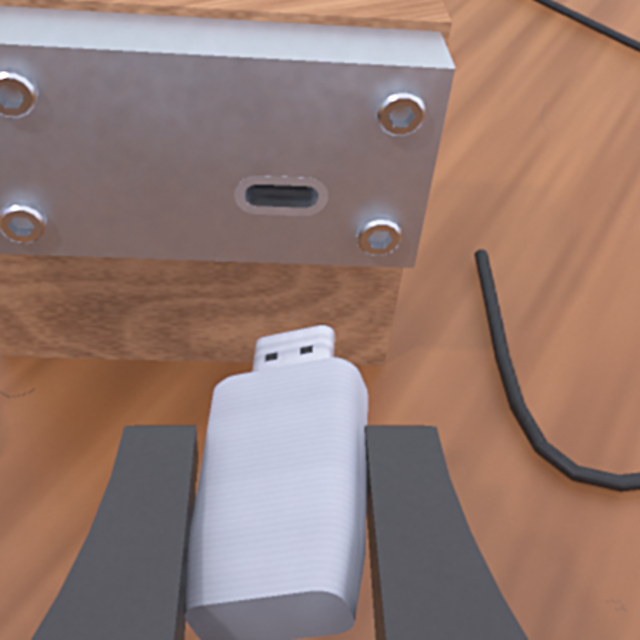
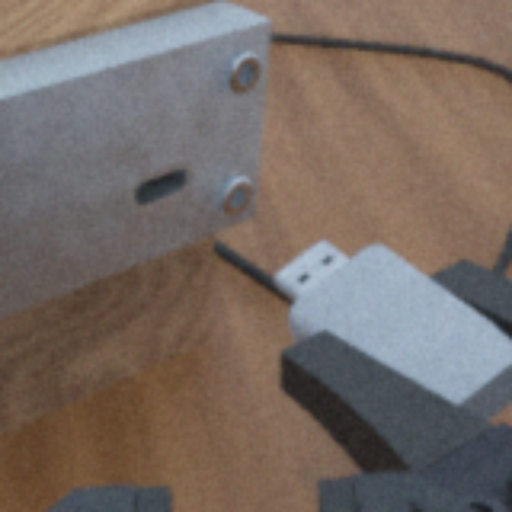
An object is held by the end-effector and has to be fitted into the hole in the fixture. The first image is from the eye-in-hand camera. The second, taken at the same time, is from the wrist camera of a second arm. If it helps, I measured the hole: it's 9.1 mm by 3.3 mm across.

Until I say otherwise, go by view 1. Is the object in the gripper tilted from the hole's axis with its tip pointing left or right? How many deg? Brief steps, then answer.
Tip at (295, 338)
30 mm back along its center line: (270, 606)
If it were straight, that would be at (319, 597)
The difference has a component of 50.1 px left
At about 12.81 px/mm, that's 50.1 / 12.81 = 3.9 mm
Its back end leans asin(3.9 / 30) = 7° that way, so its tip points right
Answer: Right, 7°
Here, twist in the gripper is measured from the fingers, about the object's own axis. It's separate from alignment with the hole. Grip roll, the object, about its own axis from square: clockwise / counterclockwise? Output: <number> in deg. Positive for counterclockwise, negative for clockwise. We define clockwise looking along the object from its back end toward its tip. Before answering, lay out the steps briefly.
Across its tip, its midline runs from (257, 346) to (333, 330)
Square in the fingers, that would run from (254, 336) to (335, 340)
So it's rolled about 20° counterclockwise
Answer: 20
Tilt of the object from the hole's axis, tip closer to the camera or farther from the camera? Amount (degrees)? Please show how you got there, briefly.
If it were straight, the object would be seen about 42° from end-on
It's seen about 45° from end-on
Its back end leans 45 - 42 = 3° farther from the camera, so its tip points closer to the camera
Answer: Closer, 3°
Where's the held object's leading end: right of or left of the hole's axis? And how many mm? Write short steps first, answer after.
Tip at (295, 338), hole at (281, 196)
Gap along the axis ≈ 25.6 mm
Pushed straight in, it lands at (281, 196)
Its miss has a component of 0.4 px right
Scale that way ≈ 8.26 px/mm
Offset = 0.4 / 8.26 = 0.0 mm
Answer: 0.0 mm
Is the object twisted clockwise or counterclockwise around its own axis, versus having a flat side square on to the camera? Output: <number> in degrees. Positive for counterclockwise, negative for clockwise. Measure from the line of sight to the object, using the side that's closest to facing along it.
23
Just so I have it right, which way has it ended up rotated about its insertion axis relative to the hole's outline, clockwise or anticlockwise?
Anticlockwise
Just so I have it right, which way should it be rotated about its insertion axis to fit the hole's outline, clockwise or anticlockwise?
Clockwise
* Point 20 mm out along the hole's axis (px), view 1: (291, 302)
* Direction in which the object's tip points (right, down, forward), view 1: [0.07, -0.64, 0.77]
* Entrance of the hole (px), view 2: (161, 186)
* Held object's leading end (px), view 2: (300, 263)
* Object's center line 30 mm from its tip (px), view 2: (476, 399)
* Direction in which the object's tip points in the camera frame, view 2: [-0.52, -0.57, 0.64]
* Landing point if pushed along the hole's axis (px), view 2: (161, 186)
